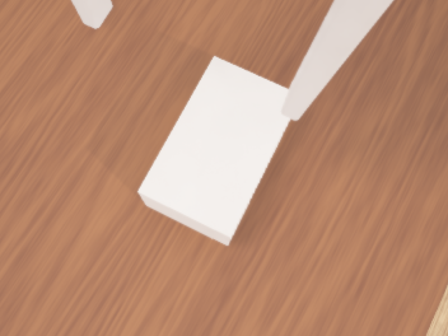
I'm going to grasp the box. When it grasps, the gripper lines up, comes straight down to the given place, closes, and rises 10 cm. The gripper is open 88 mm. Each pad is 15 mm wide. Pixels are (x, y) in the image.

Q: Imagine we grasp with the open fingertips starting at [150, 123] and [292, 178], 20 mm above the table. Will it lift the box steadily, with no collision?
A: Yes
